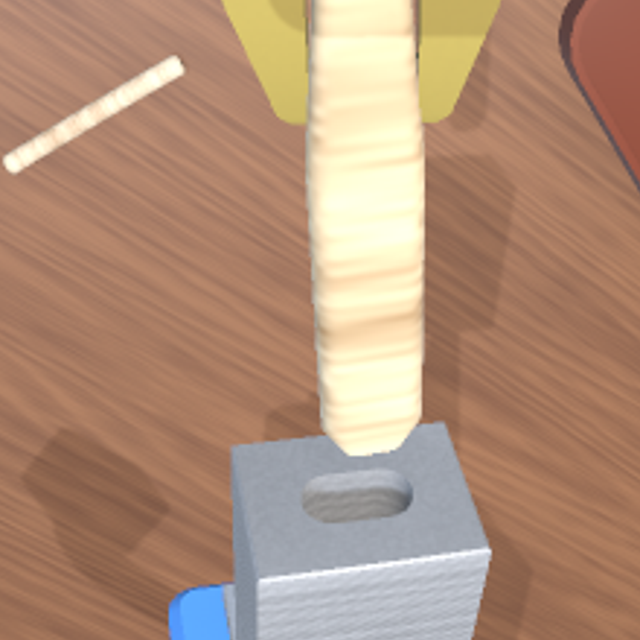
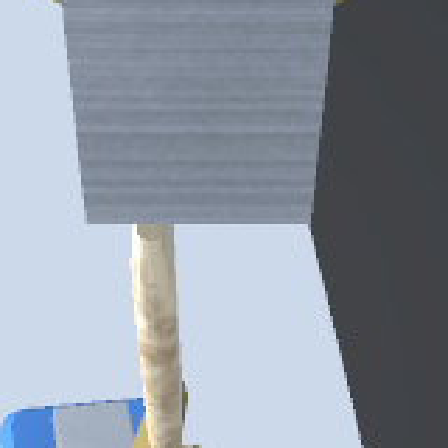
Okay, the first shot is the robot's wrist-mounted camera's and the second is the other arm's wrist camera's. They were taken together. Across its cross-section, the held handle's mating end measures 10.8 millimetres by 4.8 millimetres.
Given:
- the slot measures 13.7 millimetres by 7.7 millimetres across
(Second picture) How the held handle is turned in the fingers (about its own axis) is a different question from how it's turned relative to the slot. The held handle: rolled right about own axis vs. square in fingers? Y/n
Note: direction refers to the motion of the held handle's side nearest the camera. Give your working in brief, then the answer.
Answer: Across its leading end, its midline runs from [137, 220] to [162, 219]
Square in the fingers, that would run from [137, 222] to [162, 217]
So it's rolled about 12° left
So: no
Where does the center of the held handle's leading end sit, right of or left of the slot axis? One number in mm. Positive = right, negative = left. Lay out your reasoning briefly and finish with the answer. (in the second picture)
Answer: Leading end at [150, 220], slot at [198, 125]
Gap along the axis ≈ 14.8 mm
Pushed straight in, it lands at [145, 128]
Its miss has a component of 52.4 px left
Scale that way ≈ 9.64 px/mm
Offset = 52.4 / 9.64 = 5.4 mm
So: -5.4
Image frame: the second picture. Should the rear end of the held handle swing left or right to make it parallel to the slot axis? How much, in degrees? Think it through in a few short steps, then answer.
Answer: Leading end at [150, 220]
30 mm back along its center line: [162, 379]
If it were straight, that would be at [157, 365]
The difference has a component of 5.0 px right
At about 7.5 px/mm, that's 5.0 / 7.5 = 0.7 mm
Its rear end leans asin(0.7 / 30) = 1° that way, so its leading end points left
So: 1° left
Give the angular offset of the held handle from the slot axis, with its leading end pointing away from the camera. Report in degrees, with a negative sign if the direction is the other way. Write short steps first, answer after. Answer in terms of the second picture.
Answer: Leading end at [150, 220]
30 mm back along its center line: [162, 379]
If it were straight, that would be at [157, 365]
The difference has a component of 15.4 px toward the camera
At about 6.3 px/mm, that's 15.4 / 6.3 = 2.4 mm
Its rear end leans asin(2.4 / 30) = 5° that way, so its leading end points away from the camera
So: 5
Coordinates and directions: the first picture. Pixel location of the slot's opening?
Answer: [357, 495]
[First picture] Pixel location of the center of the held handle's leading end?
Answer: [372, 443]
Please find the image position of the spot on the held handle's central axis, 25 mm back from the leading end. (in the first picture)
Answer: [367, 258]
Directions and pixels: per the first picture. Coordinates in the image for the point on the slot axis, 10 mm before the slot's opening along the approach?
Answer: [362, 437]
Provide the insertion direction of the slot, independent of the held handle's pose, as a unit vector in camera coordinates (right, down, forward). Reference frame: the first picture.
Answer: [-0.07, 0.73, 0.68]
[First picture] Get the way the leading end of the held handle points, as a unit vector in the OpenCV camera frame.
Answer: [0.02, 0.74, 0.67]
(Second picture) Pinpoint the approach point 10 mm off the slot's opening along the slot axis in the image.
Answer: [198, 189]
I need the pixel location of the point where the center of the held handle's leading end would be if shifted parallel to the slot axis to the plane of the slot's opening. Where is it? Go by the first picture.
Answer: [363, 530]
